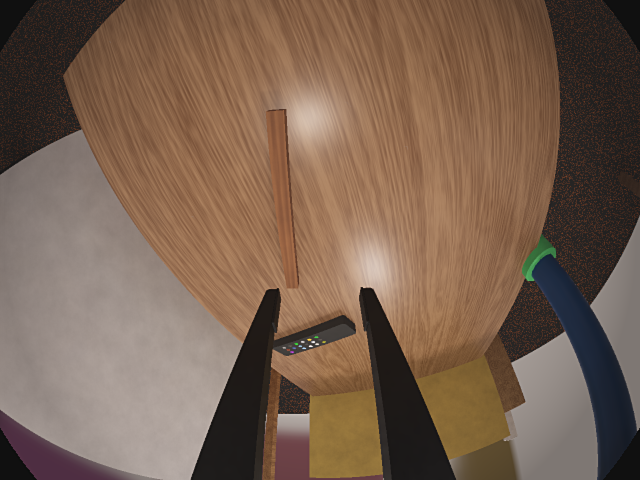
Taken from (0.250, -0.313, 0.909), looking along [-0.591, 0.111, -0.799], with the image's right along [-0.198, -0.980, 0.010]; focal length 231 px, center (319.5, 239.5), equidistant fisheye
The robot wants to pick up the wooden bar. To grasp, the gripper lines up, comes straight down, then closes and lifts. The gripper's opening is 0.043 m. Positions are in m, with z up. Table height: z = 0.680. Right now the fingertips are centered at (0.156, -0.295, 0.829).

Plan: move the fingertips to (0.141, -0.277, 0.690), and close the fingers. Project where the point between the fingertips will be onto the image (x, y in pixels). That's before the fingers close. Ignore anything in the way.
(305, 202)

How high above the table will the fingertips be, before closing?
0.010 m

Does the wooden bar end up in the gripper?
No.

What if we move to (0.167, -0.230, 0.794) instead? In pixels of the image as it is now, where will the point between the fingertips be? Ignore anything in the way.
(224, 253)

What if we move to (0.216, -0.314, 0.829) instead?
(338, 180)

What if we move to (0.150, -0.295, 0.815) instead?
(321, 281)

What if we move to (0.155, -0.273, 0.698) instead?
(297, 194)

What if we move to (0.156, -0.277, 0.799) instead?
(292, 261)

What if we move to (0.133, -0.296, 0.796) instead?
(327, 277)

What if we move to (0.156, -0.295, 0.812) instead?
(321, 271)

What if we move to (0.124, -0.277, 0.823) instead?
(303, 319)
